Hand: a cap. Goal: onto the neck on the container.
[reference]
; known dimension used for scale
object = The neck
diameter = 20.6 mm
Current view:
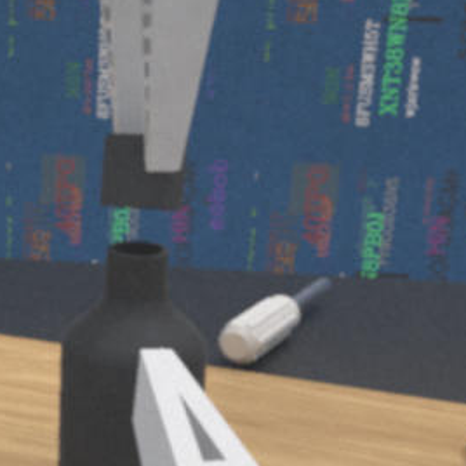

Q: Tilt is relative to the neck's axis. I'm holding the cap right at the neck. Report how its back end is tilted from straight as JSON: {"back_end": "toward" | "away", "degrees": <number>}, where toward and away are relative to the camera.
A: {"back_end": "away", "degrees": 14}
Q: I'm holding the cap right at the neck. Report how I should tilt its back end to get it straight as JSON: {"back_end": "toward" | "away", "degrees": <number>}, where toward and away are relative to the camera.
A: {"back_end": "toward", "degrees": 14}
